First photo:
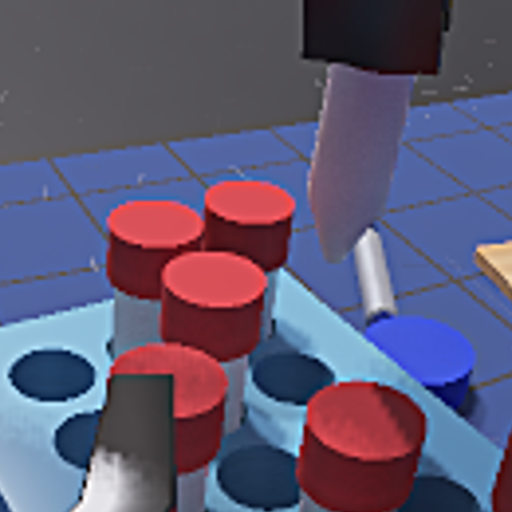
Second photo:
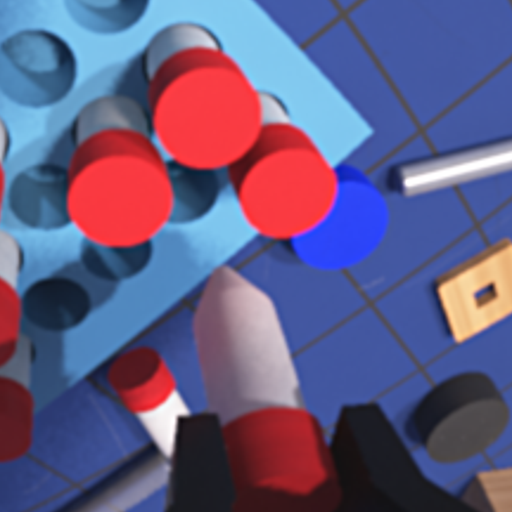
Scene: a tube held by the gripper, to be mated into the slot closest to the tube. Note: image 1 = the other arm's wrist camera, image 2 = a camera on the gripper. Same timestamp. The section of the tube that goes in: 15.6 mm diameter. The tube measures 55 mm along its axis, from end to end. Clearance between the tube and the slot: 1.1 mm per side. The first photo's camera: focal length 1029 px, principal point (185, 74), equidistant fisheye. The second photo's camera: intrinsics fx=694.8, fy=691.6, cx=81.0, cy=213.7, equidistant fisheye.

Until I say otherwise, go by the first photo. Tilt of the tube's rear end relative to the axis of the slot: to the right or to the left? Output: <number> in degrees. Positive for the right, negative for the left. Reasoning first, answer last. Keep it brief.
Tip at (333, 258)
30 mm back along its center line: (362, 120)
If it were straight, that would be at (353, 119)
The difference has a component of 9.6 px to the right
At about 5.42 px/mm, that's 9.6 / 5.42 = 1.8 mm
Its rear end leans asin(1.8 / 30) = 3° that way, so its tip points to the left
Final answer: 3
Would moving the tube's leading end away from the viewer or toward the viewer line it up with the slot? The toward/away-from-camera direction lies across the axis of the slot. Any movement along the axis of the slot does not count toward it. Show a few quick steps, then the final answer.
The first photo: tip at (333, 258), slot at (294, 377)
The second photo: tip at (221, 272), slot at (182, 191)
Let g be the gap along the axis, d the offset away from the first photo's camera, and s the offset to the right in the first photo
s ≈ 4.1 mm
In the first photo it looks 24.2 mm out along the axis: 0.79 g + 0.61 d - 0.01 s = 24.2
In the second photo it looks 3.3 mm across the axis (right is positive): 0.98 d - 0.19 s = 3.3
Solving: g = 27.5 mm, d = 4.2 mm
Final answer: Toward
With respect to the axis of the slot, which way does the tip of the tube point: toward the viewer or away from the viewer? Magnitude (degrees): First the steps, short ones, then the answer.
If it were straight, the tube would be seen about 59° from end-on
It's seen about 59° from end-on
Its rear end leans 59 - 59 = 0°
Final answer: 0°
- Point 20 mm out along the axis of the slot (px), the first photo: (306, 298)
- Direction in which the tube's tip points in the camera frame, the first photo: [-0.12, 0.92, 0.37]
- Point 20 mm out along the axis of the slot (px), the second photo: (194, 238)
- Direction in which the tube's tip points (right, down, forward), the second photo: [-0.01, -0.56, 0.83]
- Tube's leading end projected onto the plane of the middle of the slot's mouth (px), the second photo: (200, 204)
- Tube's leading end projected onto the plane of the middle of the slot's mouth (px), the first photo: (315, 368)
